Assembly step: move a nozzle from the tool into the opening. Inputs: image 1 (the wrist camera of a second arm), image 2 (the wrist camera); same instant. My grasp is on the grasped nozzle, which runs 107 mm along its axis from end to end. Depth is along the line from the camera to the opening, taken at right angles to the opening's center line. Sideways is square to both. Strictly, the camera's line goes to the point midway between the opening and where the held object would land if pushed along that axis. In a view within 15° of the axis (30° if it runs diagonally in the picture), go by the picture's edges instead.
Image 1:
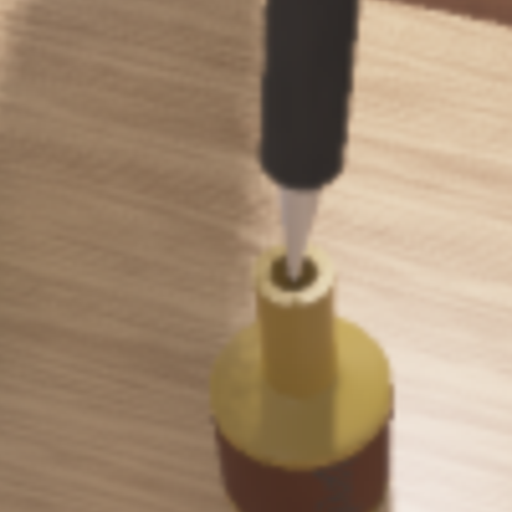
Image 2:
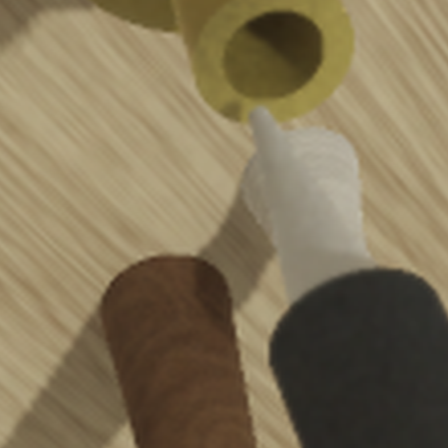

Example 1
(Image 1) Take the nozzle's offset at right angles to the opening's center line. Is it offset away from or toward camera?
Toward

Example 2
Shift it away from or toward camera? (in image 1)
Away

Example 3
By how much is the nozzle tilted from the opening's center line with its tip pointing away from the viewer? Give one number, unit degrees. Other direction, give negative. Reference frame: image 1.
0

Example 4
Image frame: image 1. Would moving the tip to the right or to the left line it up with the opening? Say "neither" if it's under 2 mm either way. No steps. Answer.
neither
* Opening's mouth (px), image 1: (293, 272)
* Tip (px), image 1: (294, 274)
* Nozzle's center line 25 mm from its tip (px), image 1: (299, 194)
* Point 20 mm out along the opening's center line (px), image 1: (289, 211)
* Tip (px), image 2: (258, 114)
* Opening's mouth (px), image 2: (273, 56)
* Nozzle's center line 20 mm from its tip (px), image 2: (310, 233)
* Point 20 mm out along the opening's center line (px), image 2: (311, 164)
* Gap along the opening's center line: 4.9 mm
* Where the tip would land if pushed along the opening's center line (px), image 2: (250, 89)
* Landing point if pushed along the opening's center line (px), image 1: (295, 289)
